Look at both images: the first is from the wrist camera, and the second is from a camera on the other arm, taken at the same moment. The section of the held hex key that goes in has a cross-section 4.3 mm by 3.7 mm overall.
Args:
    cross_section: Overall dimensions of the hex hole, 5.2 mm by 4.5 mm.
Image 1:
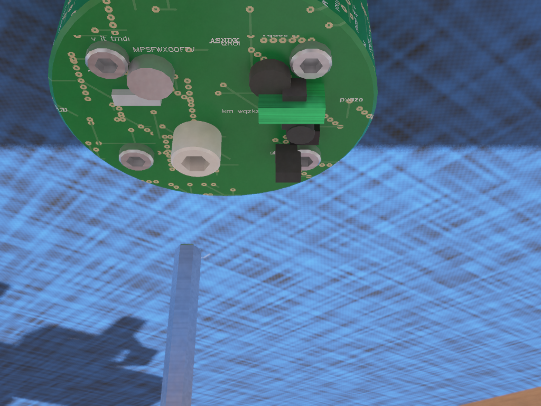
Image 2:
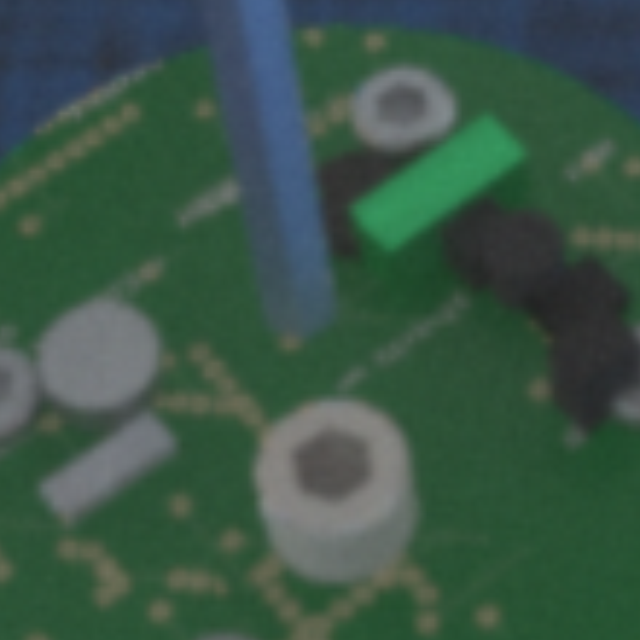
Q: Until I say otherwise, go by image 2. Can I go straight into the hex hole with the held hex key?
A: Yes. It's lined up and straight, so push it straight in.
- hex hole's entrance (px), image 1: (195, 163)
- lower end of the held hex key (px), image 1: (188, 248)
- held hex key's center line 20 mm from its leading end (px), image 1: (178, 372)
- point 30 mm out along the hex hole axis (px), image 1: (181, 325)
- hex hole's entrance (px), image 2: (332, 464)
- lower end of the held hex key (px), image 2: (300, 308)
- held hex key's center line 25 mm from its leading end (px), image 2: (250, 44)
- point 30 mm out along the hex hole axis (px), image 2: (278, 184)
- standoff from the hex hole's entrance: 17.2 mm
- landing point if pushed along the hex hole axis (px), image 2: (329, 460)
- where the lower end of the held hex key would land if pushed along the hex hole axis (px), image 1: (195, 162)
